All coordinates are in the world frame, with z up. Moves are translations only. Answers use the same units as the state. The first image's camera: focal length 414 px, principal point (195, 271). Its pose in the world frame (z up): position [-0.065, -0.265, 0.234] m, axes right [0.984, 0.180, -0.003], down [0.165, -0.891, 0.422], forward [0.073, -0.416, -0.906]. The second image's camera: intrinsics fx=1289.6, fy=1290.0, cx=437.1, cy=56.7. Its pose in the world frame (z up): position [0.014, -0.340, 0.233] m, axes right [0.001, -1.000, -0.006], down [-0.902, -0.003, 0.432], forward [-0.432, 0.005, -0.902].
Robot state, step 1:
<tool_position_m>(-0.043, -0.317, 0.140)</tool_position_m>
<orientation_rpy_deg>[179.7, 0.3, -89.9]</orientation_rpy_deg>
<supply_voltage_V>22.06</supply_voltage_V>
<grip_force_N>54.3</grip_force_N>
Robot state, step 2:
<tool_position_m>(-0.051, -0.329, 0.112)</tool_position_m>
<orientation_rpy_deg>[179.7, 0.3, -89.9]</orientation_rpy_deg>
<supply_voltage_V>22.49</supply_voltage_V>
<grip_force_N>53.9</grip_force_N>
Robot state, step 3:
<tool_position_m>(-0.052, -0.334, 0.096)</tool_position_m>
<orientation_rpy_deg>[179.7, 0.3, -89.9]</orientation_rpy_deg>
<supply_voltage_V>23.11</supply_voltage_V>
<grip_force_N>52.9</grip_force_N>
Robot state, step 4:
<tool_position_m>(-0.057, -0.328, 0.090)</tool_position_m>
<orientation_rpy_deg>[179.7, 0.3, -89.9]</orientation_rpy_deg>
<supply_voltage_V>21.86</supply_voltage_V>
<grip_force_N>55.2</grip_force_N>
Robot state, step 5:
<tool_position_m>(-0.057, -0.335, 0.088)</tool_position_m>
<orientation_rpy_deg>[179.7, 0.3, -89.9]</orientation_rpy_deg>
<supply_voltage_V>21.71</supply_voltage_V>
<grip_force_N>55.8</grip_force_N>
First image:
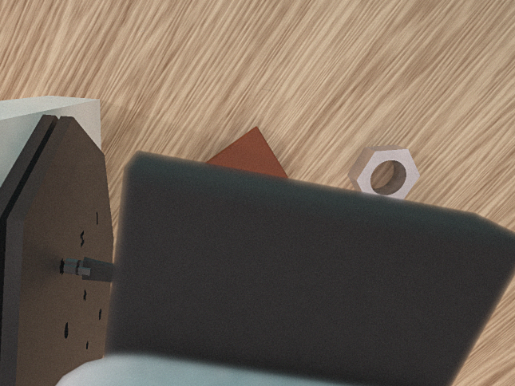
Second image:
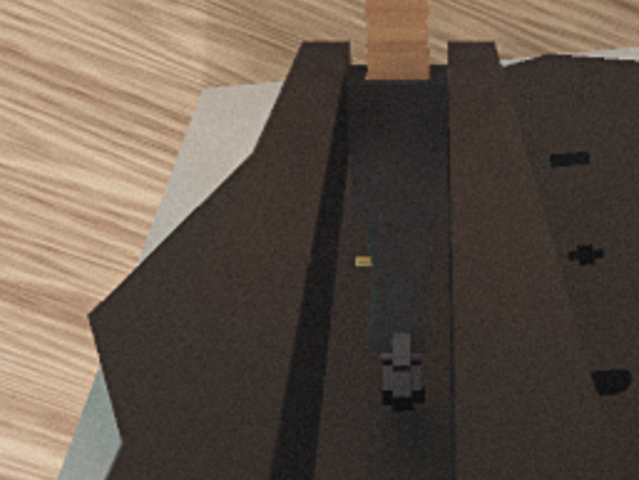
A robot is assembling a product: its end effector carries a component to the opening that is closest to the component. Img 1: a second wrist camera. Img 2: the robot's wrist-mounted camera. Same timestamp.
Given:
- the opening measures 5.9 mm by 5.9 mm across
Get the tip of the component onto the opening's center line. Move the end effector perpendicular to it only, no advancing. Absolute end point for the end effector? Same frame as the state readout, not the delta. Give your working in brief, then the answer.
Now at (-0.057, -0.335, 0.088)
Move by (0.000, 0.000, 0.001)
x: -0.057 + 0.000 = -0.057
y: -0.335 + 0.000 = -0.335
z: 0.088 + 0.001 = 0.089
So: (-0.057, -0.335, 0.089)
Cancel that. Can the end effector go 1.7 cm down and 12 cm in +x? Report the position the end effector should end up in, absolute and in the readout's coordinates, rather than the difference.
(0.063, -0.335, 0.071)
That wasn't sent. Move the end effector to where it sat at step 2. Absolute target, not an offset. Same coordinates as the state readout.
(-0.051, -0.329, 0.112)
